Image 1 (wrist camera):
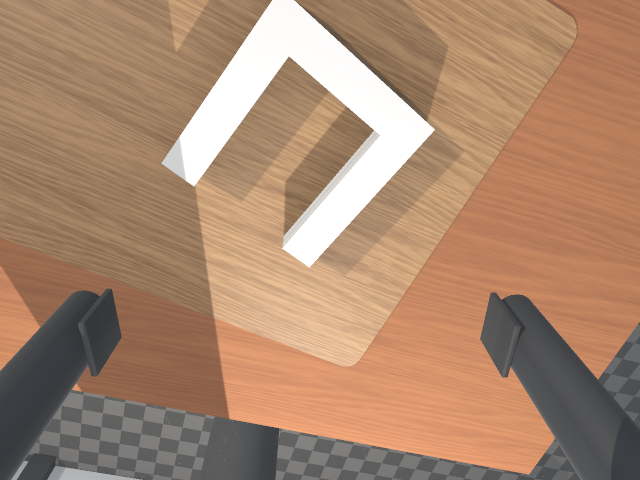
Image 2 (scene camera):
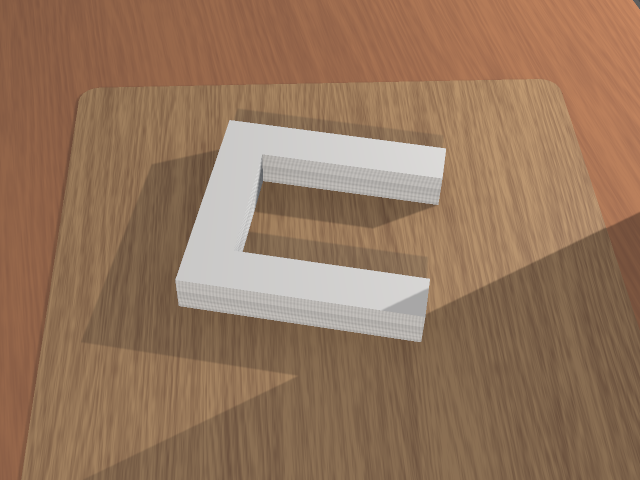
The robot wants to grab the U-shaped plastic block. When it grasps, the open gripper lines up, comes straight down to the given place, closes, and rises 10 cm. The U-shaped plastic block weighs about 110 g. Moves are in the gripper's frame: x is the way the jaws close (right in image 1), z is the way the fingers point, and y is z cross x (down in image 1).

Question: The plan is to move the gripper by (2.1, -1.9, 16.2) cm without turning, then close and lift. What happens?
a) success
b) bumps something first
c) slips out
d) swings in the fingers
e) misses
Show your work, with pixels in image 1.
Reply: Open fingertips: (262, 121) and (422, 125)
Their height above the table: 0.8 cm
Way in: a finger hits the U-shaped plastic block at (426, 138).
Answer: b

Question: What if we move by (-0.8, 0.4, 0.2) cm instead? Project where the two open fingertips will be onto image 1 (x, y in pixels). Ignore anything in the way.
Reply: (92, 322) and (448, 324)

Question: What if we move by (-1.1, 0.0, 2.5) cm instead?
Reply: (112, 263) and (417, 267)
